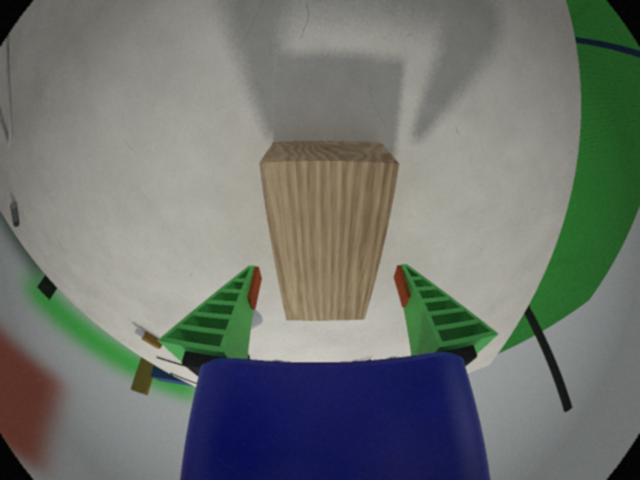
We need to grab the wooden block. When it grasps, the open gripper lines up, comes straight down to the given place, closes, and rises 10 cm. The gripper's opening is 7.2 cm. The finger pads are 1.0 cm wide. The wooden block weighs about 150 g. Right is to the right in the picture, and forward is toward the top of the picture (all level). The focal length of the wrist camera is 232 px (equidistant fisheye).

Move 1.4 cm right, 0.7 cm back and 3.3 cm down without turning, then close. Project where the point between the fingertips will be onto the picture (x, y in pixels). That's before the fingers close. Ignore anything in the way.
[347, 241]

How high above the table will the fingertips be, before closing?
1.2 cm

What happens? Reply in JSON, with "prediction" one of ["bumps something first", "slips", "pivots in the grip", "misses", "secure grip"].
{"prediction": "bumps something first"}

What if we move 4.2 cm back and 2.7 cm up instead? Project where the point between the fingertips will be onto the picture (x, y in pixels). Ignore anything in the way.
[327, 352]
